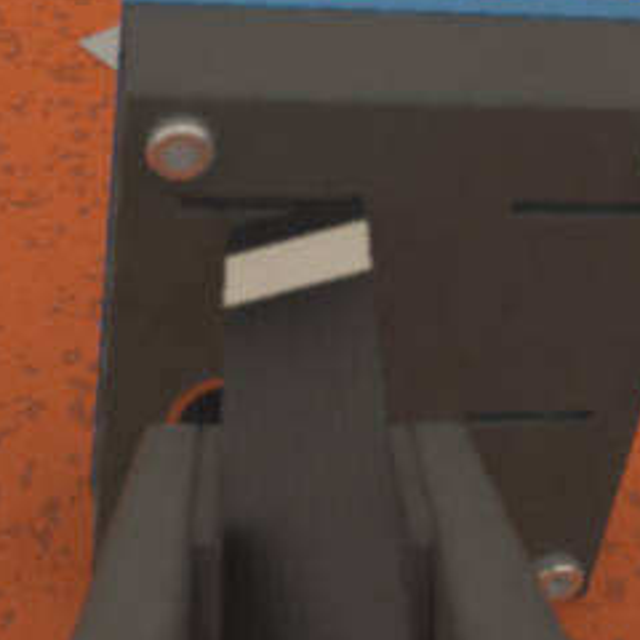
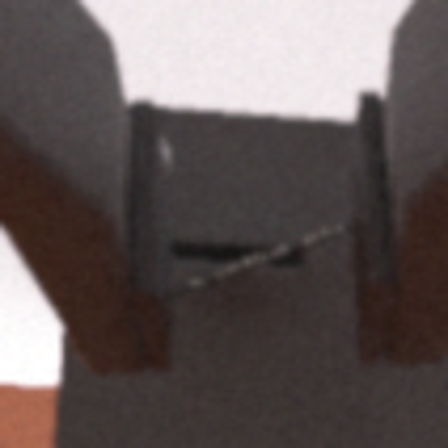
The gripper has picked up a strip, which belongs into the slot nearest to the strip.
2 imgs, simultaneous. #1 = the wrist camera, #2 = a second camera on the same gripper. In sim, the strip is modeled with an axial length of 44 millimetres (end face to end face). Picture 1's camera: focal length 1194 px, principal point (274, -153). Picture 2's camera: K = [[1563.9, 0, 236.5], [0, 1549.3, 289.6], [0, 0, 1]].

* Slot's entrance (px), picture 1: (255, 206)
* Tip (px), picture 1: (295, 212)
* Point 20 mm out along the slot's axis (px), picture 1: (278, 367)
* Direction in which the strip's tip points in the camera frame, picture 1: [-0.01, -0.41, 0.91]
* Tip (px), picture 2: (263, 258)
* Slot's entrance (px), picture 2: (219, 254)
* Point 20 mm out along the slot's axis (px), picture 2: (237, 252)
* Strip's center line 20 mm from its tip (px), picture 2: (262, 260)
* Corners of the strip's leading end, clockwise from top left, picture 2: (190, 283), (334, 228), (335, 233), (192, 288)
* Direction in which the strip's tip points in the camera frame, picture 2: [0.02, -0.03, 1.00]
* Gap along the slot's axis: 0.0008 m
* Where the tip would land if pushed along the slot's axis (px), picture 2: (262, 258)
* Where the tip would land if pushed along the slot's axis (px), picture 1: (294, 207)
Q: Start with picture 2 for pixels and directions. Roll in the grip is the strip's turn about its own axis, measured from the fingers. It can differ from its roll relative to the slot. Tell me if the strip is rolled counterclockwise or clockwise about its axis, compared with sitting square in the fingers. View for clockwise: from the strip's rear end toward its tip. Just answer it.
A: Counterclockwise
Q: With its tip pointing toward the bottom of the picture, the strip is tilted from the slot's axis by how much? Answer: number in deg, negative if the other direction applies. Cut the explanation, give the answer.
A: 0
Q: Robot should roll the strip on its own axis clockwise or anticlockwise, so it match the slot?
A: clockwise
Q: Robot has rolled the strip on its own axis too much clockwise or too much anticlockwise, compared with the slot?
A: anticlockwise
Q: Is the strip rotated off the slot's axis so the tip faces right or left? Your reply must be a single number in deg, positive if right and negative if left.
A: 6
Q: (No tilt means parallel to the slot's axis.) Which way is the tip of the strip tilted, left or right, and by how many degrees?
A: Right, 6 degrees
